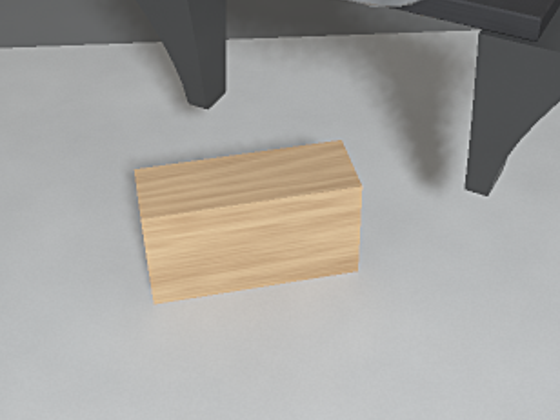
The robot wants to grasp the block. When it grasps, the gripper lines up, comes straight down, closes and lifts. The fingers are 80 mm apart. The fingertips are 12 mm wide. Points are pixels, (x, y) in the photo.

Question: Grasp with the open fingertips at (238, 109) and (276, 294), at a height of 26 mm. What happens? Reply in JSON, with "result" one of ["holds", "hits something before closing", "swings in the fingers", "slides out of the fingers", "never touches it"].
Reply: {"result": "holds"}
